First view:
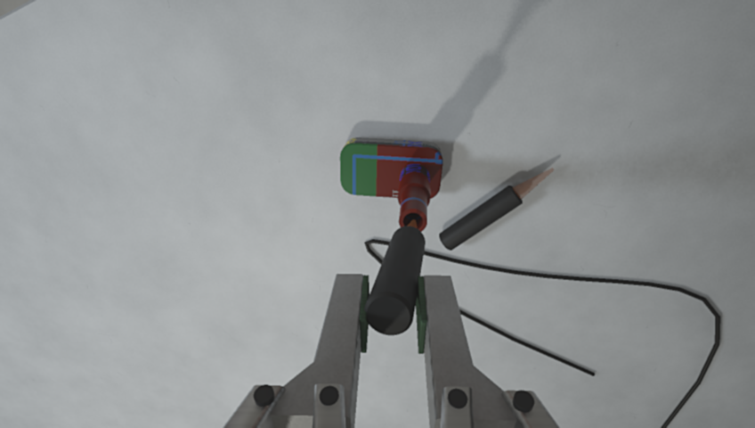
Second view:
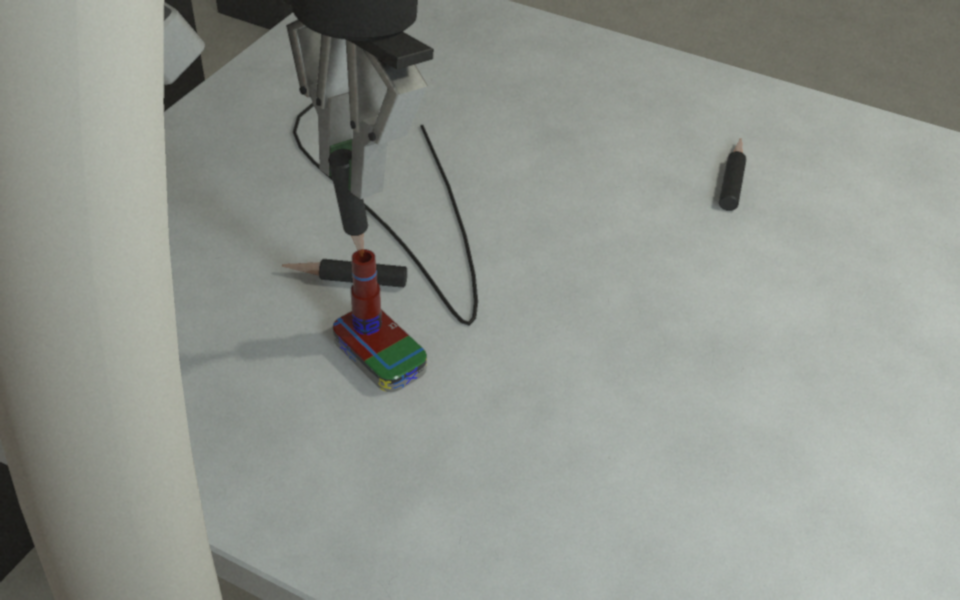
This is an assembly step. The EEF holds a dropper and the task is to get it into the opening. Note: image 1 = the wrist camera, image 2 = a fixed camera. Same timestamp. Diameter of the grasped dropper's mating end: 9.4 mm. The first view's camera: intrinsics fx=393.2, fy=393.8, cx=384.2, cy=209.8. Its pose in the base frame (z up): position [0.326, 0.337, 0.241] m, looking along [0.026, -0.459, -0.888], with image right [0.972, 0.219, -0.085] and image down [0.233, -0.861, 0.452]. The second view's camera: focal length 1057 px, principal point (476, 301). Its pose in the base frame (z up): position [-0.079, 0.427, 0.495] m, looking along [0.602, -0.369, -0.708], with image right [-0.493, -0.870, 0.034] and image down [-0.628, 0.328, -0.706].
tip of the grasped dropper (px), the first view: (413, 221)
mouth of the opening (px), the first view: (413, 221)
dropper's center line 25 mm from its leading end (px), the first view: (408, 240)
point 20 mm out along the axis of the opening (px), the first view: (412, 242)
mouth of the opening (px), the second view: (363, 257)
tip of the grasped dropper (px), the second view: (361, 255)
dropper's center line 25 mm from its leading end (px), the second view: (356, 228)
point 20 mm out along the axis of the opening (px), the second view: (362, 231)
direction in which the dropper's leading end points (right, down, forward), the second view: [0.04, 0.58, 0.81]
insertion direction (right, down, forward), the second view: [-0.03, 0.71, 0.71]
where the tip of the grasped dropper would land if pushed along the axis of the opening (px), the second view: (361, 257)
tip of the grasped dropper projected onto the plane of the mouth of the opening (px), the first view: (414, 219)
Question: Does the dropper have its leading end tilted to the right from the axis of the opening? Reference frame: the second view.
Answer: yes
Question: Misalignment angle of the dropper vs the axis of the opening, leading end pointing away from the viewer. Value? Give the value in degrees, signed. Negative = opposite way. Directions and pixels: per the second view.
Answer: 9
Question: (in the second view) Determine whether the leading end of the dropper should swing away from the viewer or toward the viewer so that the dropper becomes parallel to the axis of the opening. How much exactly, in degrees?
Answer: 9 degrees toward
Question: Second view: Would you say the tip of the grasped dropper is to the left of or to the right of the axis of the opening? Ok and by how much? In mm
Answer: 1 mm left
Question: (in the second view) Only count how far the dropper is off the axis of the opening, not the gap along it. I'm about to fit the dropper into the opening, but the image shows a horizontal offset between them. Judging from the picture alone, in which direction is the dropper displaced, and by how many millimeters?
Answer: Left, 1 mm.
